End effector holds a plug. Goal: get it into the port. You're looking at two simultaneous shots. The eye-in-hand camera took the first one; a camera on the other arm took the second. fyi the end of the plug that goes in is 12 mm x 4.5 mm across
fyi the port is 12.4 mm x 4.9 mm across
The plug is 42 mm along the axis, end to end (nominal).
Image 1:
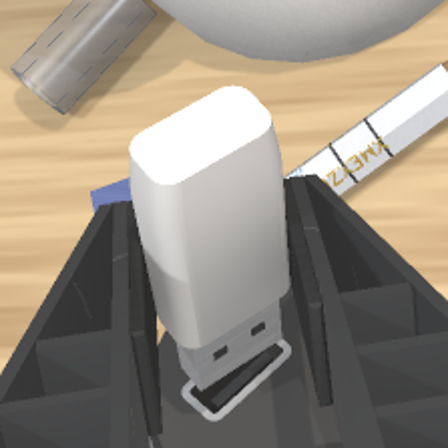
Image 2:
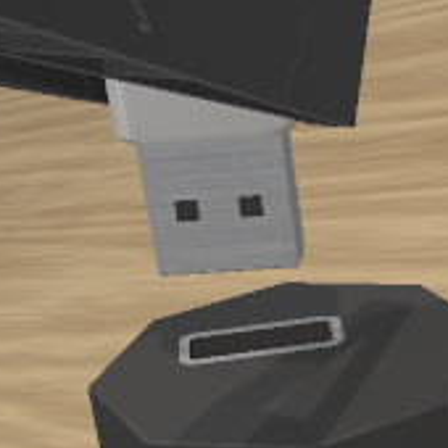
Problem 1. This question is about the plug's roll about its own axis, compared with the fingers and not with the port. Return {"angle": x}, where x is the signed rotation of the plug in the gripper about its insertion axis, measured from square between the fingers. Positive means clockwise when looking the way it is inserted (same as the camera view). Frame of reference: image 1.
{"angle": -27}
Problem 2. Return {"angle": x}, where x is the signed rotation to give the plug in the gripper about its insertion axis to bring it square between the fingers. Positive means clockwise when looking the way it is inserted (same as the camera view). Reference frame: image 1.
{"angle": 27}
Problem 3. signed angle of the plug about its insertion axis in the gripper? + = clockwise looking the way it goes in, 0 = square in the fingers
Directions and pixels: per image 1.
-27°
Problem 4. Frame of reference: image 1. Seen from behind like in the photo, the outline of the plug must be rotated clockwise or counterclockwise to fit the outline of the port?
counterclockwise
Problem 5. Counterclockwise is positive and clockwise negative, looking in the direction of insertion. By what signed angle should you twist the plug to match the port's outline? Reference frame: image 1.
+10°
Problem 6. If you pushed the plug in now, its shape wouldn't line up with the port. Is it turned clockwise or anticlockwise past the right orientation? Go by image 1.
It's turned clockwise past it.
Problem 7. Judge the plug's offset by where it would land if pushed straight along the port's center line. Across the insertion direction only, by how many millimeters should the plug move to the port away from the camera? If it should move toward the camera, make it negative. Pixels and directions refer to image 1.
+1.9 mm
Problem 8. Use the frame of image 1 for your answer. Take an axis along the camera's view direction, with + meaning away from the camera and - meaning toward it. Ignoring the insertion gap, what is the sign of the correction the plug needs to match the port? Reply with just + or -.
+
